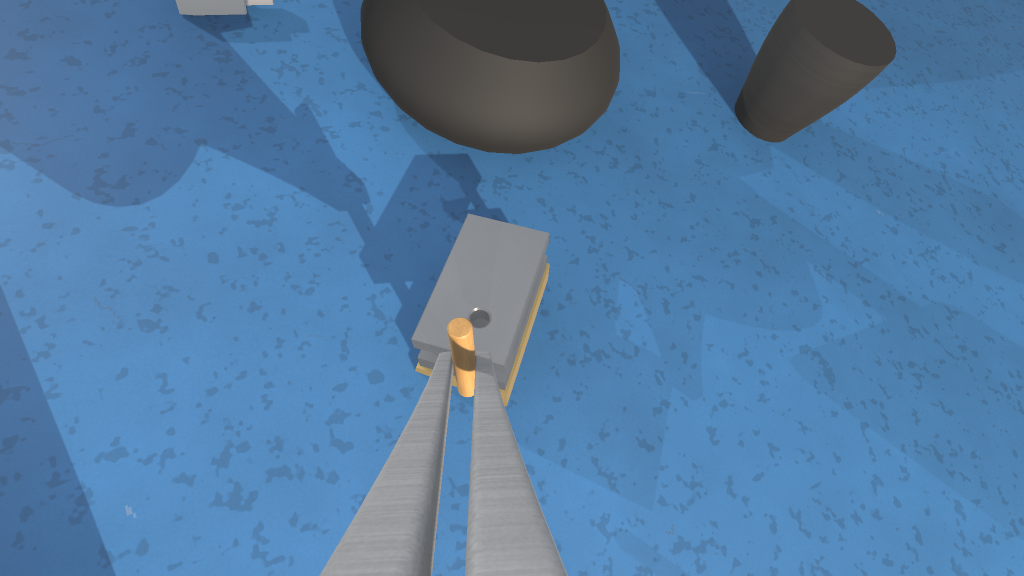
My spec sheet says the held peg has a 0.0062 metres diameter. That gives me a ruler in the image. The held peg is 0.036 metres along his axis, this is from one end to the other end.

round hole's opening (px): [479, 317]
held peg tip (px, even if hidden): [467, 388]
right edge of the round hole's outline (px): [489, 316]
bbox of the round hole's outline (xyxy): [469, 309, 489, 326]
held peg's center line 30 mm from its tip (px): [461, 338]
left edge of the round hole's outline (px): [469, 319]
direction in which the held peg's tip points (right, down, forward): [-0.01, 0.57, 0.82]
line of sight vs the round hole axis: 30°
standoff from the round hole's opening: 2.1 mm
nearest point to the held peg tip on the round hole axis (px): [479, 314]
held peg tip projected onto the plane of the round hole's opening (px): [468, 390]
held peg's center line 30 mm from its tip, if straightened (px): [460, 342]
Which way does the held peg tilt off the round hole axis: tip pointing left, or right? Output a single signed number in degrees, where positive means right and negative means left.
-1
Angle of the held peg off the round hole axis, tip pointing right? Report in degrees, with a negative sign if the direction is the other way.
-1
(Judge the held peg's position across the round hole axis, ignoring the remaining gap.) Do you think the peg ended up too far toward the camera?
Yes
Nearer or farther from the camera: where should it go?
farther
